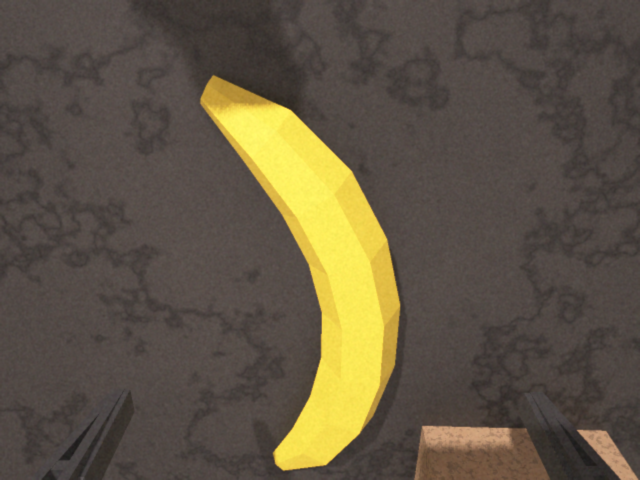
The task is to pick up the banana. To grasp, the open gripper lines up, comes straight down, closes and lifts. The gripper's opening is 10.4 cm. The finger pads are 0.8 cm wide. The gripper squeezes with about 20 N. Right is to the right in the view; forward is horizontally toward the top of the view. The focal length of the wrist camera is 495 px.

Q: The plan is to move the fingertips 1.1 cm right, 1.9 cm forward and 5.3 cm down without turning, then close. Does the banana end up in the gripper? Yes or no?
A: Yes

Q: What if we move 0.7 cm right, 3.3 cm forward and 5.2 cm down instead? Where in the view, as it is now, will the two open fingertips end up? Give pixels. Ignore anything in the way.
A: [192, 213] and [503, 215]

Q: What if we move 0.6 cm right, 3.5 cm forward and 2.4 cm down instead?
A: [163, 246] and [533, 248]
